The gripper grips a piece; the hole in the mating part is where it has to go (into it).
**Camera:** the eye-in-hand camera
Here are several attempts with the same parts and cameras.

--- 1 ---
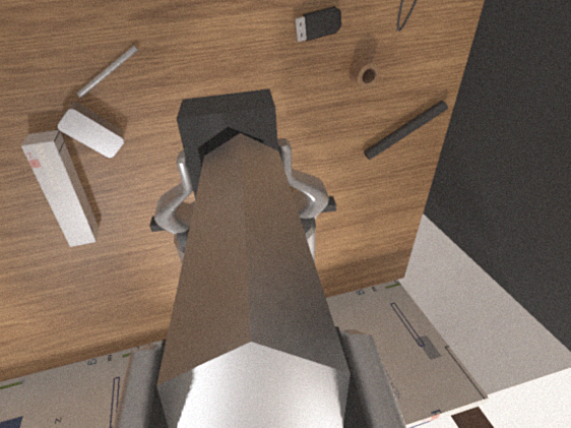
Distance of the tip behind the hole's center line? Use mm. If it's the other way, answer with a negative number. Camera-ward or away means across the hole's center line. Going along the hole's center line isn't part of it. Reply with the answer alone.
-4.9
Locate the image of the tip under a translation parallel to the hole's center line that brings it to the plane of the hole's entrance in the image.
(241, 151)

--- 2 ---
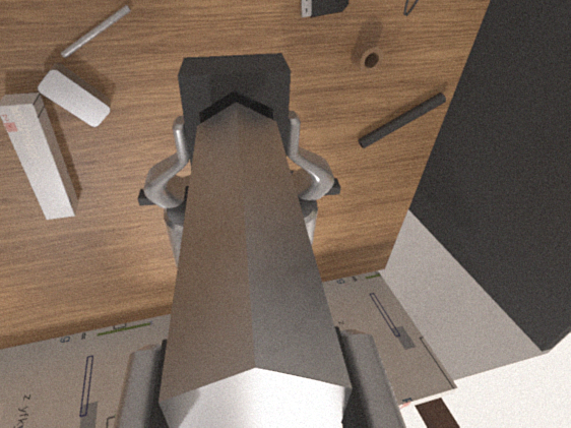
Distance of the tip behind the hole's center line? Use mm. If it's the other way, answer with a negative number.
0.0
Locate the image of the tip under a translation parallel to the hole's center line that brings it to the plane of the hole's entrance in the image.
(237, 130)

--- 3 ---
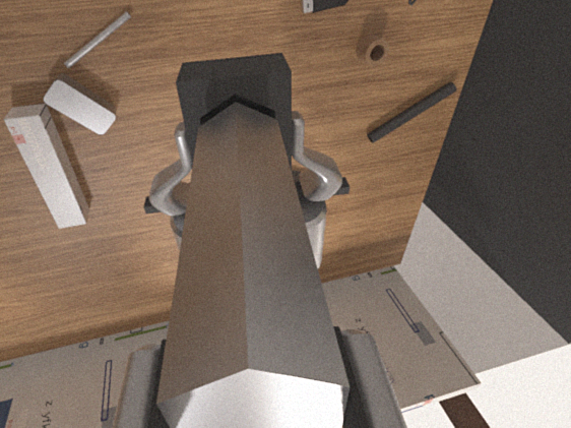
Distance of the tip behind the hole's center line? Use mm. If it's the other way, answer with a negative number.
0.0
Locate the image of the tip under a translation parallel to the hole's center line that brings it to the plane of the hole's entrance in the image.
(239, 134)

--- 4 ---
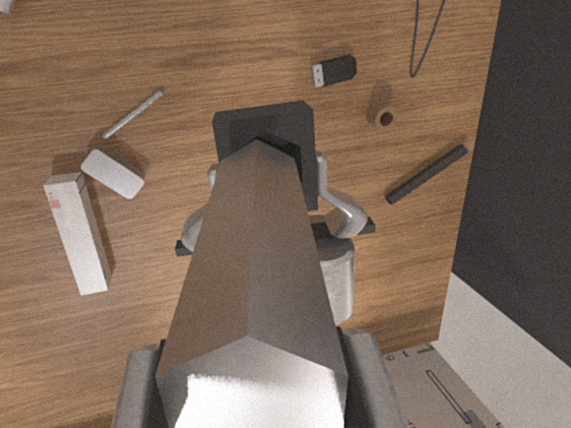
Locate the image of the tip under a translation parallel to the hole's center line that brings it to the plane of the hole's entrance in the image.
(256, 169)

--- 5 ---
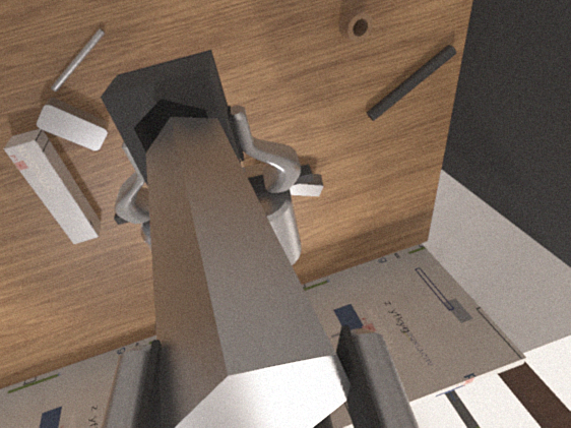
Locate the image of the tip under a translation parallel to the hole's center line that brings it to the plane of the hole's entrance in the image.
(193, 140)

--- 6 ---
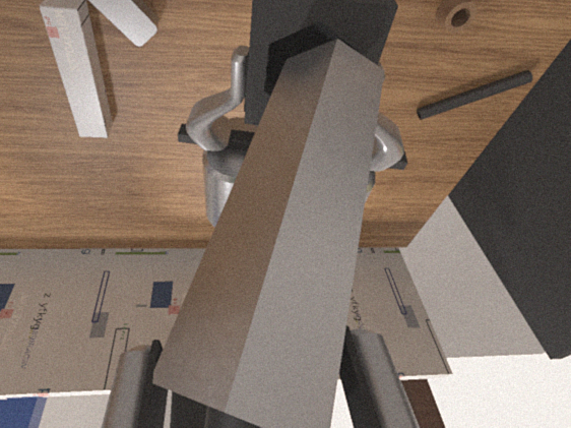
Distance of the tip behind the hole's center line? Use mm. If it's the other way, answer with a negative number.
+1.9
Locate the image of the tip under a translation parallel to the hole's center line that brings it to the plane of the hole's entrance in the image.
(329, 76)

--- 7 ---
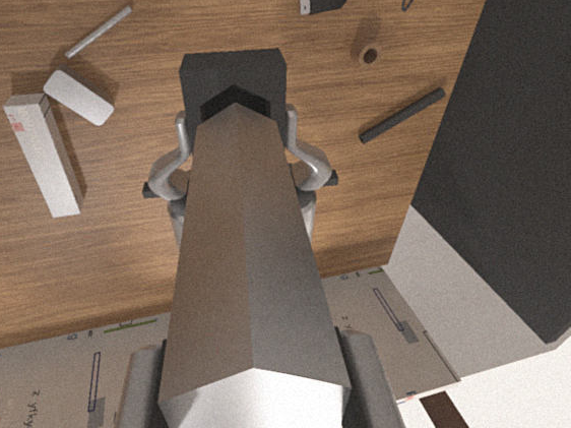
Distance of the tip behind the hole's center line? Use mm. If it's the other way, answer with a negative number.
0.0
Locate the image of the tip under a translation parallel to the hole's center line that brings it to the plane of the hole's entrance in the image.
(236, 122)

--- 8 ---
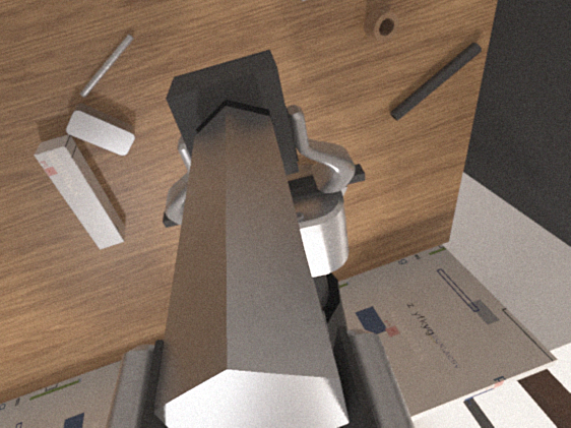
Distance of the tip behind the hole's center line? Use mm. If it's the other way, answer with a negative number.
0.0
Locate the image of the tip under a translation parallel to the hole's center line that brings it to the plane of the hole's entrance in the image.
(237, 138)
